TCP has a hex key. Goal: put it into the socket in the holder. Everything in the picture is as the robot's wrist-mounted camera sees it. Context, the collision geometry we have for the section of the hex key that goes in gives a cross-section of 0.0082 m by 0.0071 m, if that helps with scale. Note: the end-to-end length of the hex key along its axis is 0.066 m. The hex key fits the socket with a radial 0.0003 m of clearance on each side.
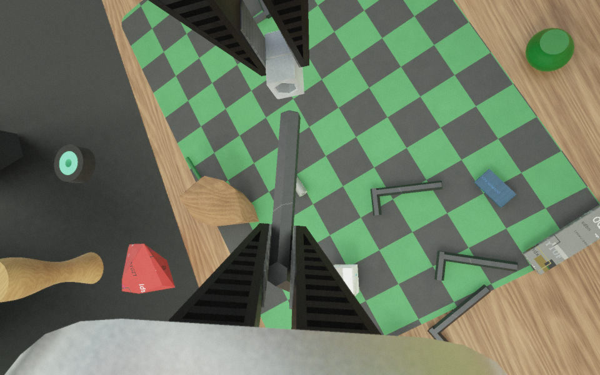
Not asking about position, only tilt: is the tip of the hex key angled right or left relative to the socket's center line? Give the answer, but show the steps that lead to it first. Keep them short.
Tip at (290, 114)
50 mm back along its center line: (281, 240)
If it were straight, that would be at (298, 241)
The difference has a component of 16.5 px left
At about 2.81 px/mm, that's 16.5 / 2.81 = 5.9 mm
Its tail end leans asin(5.9 / 50) = 7° that way, so its tip points right
Final answer: right
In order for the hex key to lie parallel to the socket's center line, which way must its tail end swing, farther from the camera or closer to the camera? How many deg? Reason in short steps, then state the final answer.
If it were straight, the hex key would be seen about 63° from end-on
It's seen about 63° from end-on
Its tail end leans 63 - 63 = 0°
Final answer: 0 degrees
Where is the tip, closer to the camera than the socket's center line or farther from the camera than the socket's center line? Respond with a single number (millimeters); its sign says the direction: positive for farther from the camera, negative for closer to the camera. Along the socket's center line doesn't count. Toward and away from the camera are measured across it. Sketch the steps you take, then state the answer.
Tip at (290, 114), socket at (285, 88)
Gap along the axis ≈ 13.3 mm
Pushed straight in, it lands at (289, 84)
Its miss has a component of 4.3 px closer to the camera
Scale that way ≈ 1.28 px/mm
Offset = 4.3 / 1.28 = 3.4 mm
Final answer: -3.4
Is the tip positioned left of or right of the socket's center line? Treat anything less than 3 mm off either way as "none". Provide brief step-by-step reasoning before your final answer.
Tip at (290, 114), socket at (285, 88)
Gap along the axis ≈ 13.3 mm
Pushed straight in, it lands at (289, 84)
Its miss has a component of 3.4 px right
Scale that way ≈ 2.47 px/mm
Offset = 3.4 / 2.47 = 1.4 mm
Final answer: none
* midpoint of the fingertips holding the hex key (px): (281, 241)
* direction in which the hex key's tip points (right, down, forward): [0.06, -0.95, 0.31]
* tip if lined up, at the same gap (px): (287, 118)
